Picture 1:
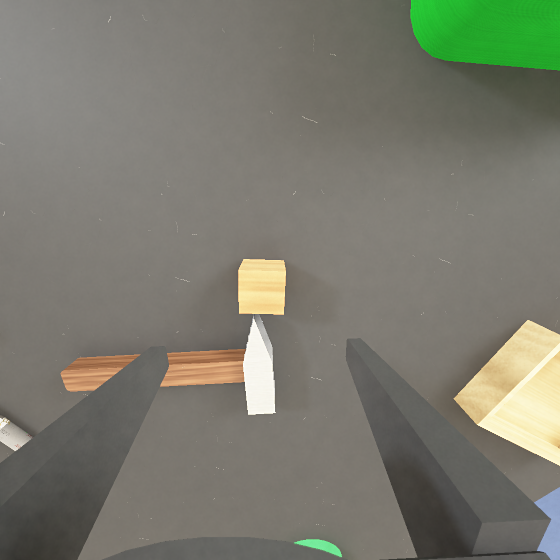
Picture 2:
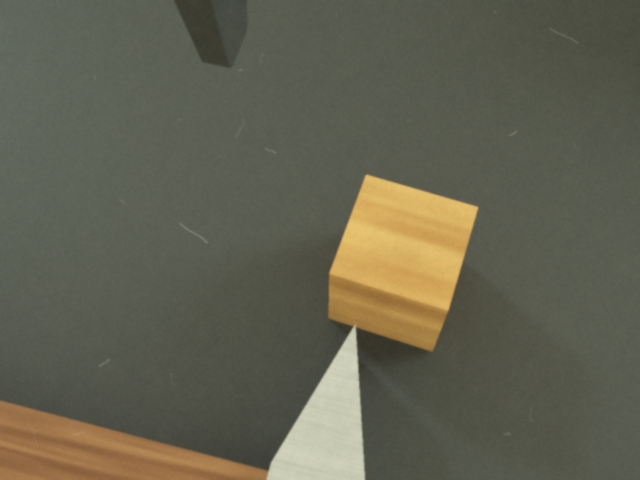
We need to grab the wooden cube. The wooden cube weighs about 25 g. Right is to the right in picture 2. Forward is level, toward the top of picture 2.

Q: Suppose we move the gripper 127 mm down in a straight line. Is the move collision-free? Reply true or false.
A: false
